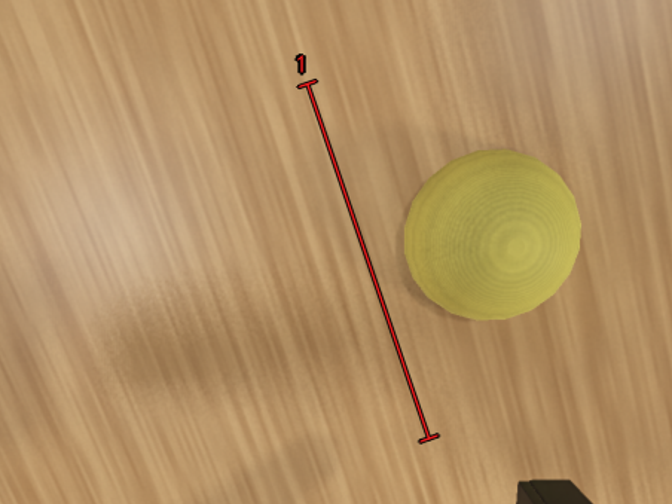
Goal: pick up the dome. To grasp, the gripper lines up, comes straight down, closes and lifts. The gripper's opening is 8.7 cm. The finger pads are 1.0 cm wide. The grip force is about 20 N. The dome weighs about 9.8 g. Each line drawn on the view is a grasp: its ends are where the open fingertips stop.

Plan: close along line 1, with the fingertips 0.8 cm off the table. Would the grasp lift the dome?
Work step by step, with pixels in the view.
Open fingertips: (307, 84) and (428, 438)
Way in: clear.
Between the pads: nothing. They close 0.6 cm to the side of it.
Answer: No
